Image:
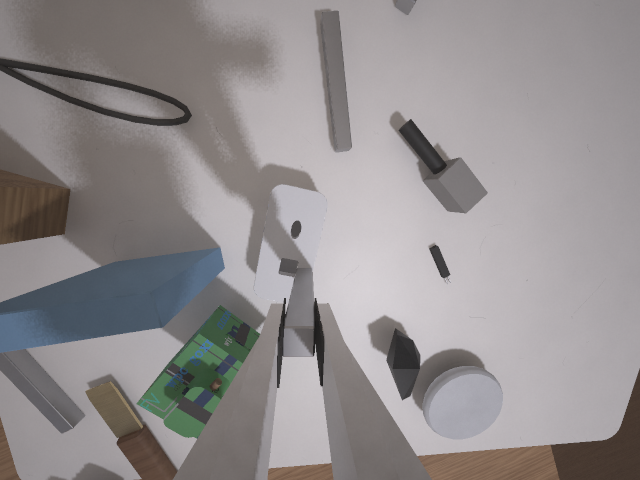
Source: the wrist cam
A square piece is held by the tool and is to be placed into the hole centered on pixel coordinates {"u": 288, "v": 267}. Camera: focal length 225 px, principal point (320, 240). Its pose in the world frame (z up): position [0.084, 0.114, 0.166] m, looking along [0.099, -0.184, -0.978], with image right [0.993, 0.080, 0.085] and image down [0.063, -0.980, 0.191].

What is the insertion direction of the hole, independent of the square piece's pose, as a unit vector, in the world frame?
[0.00, 0.00, -1.00]
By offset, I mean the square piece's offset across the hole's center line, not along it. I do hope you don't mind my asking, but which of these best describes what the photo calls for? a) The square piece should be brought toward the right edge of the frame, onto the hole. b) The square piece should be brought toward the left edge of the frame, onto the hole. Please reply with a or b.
b
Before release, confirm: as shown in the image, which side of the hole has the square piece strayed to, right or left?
Right
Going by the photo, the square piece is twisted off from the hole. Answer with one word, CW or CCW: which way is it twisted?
CCW
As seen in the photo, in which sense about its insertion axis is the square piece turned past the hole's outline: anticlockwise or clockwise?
anticlockwise
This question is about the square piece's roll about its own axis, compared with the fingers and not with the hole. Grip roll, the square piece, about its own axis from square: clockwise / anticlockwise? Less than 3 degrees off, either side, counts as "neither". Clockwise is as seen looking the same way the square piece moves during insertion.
neither
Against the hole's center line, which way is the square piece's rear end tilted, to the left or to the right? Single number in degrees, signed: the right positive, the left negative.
-2.6
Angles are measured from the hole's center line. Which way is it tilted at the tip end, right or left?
right
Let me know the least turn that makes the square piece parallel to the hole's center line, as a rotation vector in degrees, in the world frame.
[4, 3, 0]
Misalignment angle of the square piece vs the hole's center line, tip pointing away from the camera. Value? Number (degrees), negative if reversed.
4.2
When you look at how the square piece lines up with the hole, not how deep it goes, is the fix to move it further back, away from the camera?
No
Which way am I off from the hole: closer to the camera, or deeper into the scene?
Deeper into the scene.
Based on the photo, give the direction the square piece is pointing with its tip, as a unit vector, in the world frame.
[0.05, -0.07, -1.00]
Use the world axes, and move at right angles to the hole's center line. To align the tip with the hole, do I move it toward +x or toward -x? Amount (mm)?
-x, 10.8 mm
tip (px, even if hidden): (304, 275)
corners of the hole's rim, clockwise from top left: (281, 257), (298, 260), (295, 277), (278, 274)
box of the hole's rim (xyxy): [278, 257, 298, 277]
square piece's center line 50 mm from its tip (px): (301, 306)
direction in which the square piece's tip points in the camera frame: [-0.04, -0.12, 0.99]
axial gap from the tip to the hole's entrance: 0.7 mm
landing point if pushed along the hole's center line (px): (304, 275)
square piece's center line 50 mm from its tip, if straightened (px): (306, 314)
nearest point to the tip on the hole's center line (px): (288, 267)
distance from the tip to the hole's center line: 11.8 mm
